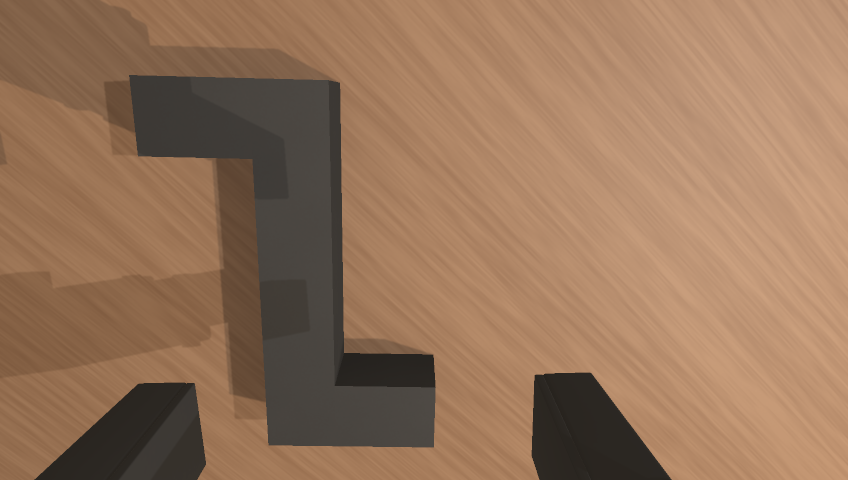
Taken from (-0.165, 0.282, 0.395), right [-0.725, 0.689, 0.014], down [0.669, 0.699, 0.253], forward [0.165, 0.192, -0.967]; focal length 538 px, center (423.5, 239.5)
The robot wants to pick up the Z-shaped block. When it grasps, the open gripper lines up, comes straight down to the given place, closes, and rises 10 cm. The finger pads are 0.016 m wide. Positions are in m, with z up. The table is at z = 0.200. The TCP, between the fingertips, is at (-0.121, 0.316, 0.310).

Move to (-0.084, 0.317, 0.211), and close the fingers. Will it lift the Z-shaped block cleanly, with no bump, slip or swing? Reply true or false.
true

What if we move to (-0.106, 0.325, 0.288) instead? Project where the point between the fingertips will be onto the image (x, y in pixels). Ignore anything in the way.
(358, 432)

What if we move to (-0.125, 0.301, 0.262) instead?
(355, 266)

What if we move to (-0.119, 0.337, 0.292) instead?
(437, 440)

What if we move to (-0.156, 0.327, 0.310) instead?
(556, 336)

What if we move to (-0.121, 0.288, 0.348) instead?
(135, 466)

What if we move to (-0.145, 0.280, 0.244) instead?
(360, 148)

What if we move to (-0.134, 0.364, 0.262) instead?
(538, 402)
